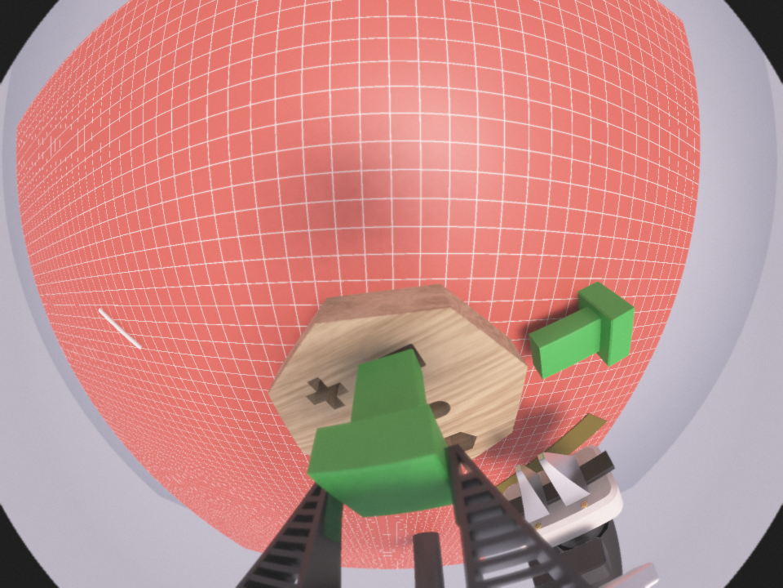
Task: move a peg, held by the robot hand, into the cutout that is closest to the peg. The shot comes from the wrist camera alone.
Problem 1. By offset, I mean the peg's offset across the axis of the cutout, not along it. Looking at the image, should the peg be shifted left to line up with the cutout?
No

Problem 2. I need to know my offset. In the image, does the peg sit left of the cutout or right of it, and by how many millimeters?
Left of it, 2.3 mm

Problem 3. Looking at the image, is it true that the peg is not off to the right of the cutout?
Yes

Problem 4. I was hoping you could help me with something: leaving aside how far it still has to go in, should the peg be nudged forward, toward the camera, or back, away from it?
back

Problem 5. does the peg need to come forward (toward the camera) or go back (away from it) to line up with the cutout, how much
back, 4.3 mm

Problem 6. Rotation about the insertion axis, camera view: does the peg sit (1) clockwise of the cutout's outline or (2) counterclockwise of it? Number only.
1

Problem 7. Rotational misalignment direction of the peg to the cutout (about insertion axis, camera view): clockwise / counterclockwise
clockwise

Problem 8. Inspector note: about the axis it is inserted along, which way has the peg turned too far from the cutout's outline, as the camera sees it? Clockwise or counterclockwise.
clockwise
